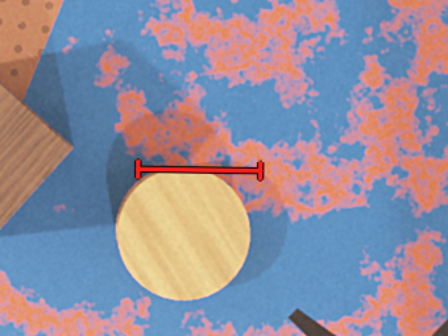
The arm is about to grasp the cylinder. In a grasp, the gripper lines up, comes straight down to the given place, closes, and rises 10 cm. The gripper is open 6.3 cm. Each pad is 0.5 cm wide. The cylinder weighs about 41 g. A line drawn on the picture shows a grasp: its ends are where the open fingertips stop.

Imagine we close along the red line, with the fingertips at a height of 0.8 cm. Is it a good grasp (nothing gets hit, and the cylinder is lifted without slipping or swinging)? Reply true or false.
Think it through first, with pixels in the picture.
Open fingertips: (138, 169) and (260, 170)
Way in: clear.
The fingers overlap it by 1.3 cm from their tips.
They only catch its edge, so the first finger pushes it aside.
Answer: false
